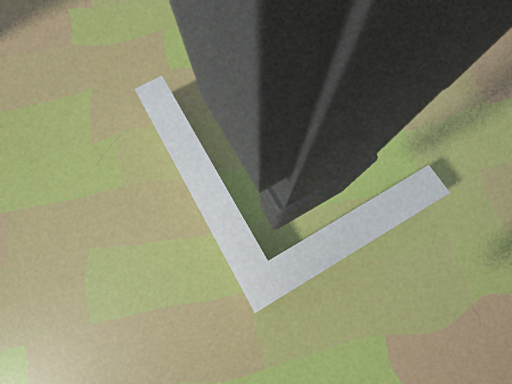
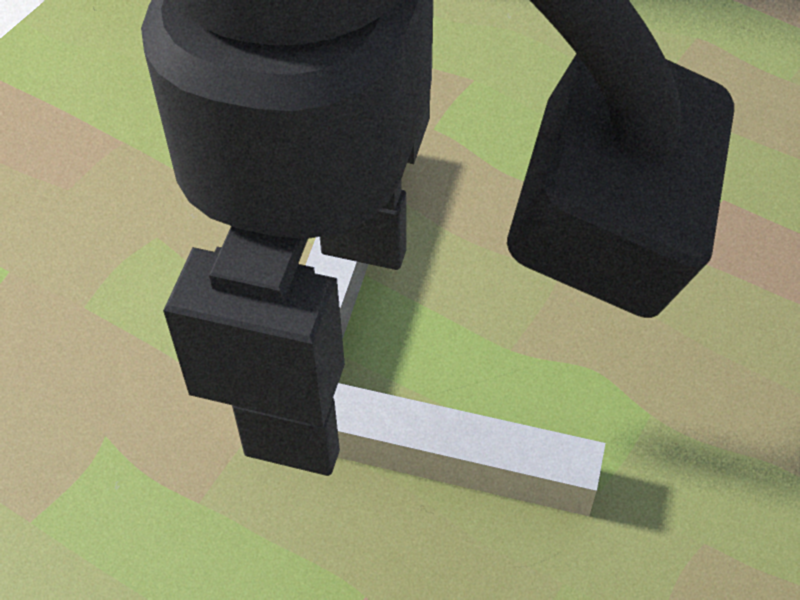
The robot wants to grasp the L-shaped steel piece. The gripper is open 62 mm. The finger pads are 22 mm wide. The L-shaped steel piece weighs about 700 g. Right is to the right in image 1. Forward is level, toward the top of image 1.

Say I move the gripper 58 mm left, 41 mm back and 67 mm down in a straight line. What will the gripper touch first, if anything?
Nothing
